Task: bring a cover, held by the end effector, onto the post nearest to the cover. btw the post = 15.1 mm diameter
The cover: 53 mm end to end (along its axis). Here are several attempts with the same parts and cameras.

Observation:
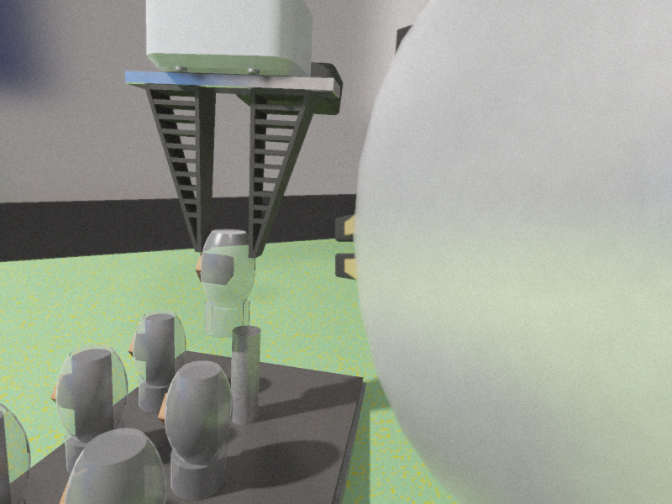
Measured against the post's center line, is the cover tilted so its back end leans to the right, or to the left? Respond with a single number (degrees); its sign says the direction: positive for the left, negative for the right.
0
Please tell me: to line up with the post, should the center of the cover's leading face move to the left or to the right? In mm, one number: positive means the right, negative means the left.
10.1
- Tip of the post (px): (246, 330)

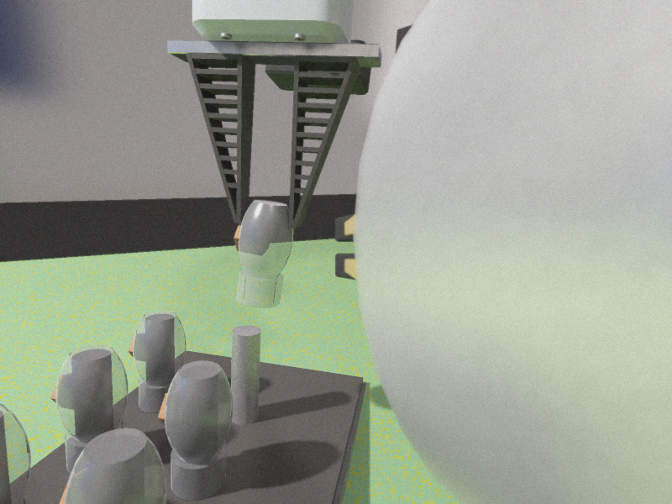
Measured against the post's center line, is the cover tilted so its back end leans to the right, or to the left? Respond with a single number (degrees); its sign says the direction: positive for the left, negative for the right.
-5
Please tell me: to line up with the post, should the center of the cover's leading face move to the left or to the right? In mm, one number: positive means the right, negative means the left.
-5.6
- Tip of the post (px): (246, 330)

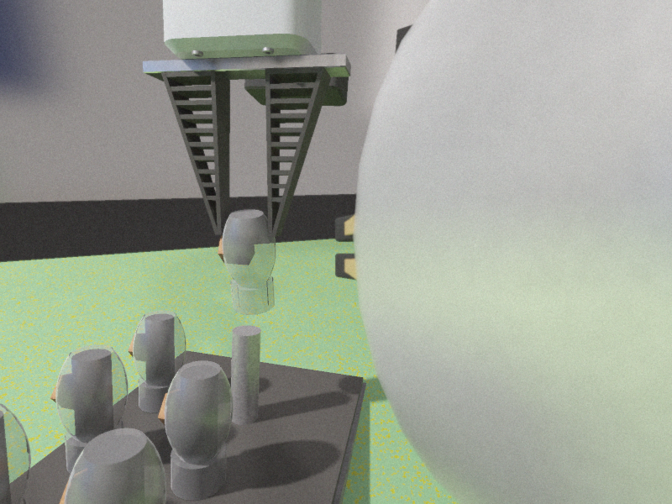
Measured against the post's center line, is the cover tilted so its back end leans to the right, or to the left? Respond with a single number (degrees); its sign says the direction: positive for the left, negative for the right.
6
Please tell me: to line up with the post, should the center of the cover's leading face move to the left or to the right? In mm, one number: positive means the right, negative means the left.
-3.5
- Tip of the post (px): (246, 330)

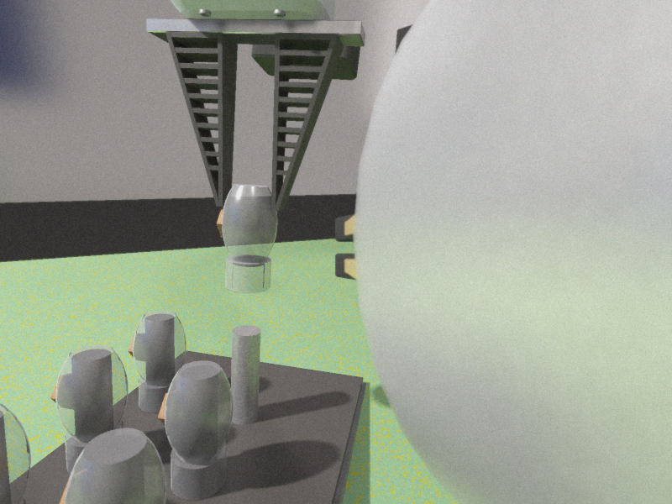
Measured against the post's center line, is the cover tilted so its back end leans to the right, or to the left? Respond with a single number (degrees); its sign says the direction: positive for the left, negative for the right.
0
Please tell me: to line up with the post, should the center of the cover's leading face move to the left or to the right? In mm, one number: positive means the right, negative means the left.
0.0
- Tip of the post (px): (246, 330)

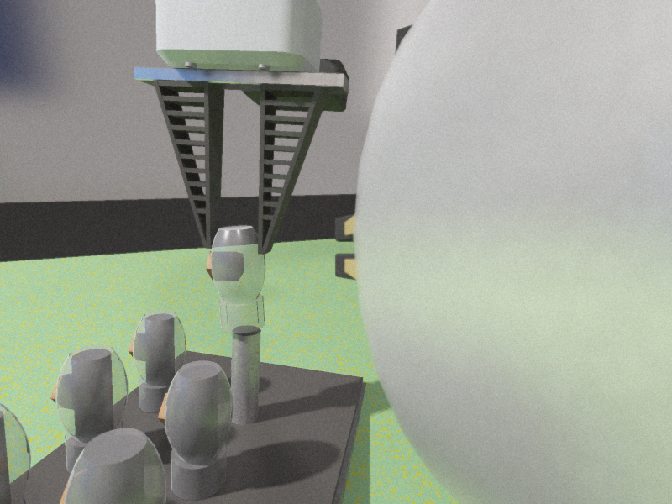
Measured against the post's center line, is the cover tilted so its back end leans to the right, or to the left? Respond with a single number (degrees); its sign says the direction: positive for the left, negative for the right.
6
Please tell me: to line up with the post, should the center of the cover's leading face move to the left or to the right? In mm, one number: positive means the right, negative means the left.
1.8
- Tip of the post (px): (246, 330)
